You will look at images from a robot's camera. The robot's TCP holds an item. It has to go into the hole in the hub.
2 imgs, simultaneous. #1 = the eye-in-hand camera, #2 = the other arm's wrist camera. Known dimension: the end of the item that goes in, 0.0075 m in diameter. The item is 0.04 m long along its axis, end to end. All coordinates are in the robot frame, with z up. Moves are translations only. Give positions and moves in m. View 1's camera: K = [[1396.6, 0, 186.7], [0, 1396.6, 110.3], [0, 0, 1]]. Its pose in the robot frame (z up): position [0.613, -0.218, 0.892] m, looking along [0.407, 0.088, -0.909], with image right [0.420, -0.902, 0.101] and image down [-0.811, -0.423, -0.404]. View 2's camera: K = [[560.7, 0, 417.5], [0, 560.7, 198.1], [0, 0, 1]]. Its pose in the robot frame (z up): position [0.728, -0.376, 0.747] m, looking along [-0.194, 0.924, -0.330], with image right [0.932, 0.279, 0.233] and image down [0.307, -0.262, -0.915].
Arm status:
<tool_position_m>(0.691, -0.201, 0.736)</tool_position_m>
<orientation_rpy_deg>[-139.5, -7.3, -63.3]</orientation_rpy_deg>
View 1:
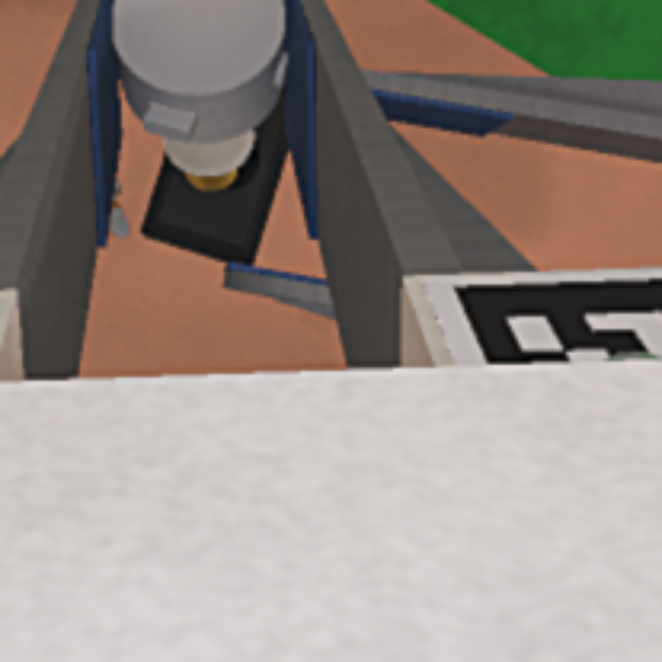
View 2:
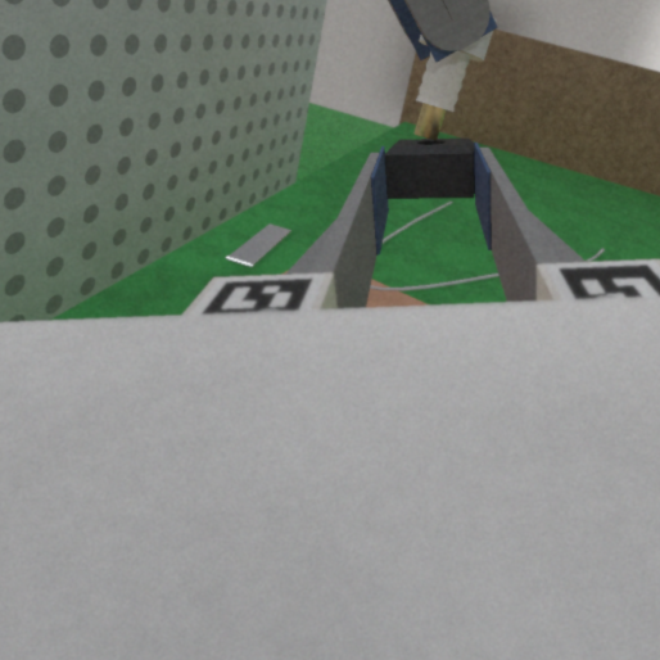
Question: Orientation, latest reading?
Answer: [-139.5, -7.3, -63.3]
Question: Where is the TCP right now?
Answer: (0.691, -0.201, 0.736)
